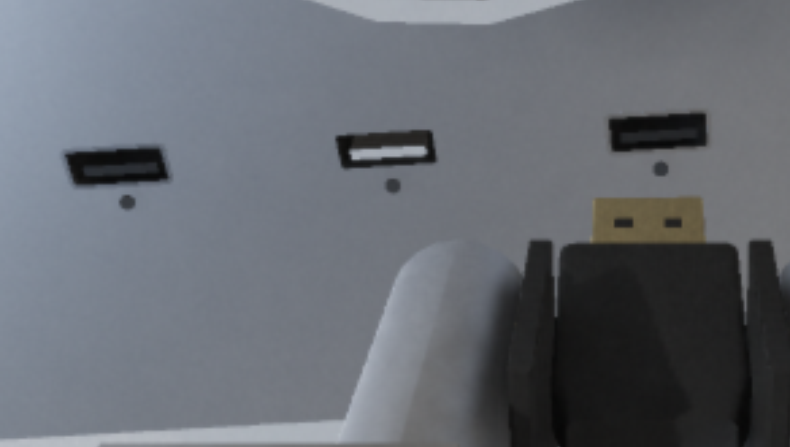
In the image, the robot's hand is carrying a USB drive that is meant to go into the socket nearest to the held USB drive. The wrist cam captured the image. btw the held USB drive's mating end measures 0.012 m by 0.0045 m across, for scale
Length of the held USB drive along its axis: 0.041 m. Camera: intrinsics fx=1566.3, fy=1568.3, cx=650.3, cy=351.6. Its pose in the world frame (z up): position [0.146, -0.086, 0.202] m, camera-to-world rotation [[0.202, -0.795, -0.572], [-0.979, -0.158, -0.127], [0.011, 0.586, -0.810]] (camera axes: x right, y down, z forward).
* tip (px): (647, 213)
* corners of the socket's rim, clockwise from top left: (608, 118), (706, 111), (707, 146), (611, 152)
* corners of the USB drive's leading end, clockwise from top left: (593, 196), (702, 195), (701, 231), (593, 231)
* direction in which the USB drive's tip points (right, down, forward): [-0.01, -0.59, 0.81]
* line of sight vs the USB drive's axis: 30.8°
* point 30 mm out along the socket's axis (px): (662, 259)
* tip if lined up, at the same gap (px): (662, 251)
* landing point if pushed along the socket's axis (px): (645, 97)
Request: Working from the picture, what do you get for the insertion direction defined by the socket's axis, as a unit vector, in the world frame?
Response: [0.00, 0.00, -1.00]
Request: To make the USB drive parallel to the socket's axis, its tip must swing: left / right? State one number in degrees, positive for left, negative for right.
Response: 0.0
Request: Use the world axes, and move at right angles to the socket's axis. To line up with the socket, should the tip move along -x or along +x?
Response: -x
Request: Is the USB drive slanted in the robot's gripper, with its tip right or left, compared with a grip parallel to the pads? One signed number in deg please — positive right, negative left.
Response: -0.6
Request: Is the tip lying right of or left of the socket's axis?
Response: left
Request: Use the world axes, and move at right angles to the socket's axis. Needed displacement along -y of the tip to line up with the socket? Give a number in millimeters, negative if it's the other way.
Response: 2.5
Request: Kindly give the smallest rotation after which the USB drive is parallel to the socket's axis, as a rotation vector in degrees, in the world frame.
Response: [0, 0, 0]
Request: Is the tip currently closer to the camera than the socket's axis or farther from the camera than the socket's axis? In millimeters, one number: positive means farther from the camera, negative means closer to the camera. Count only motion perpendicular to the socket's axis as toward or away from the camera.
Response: -4.9
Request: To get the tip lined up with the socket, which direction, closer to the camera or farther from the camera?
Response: farther
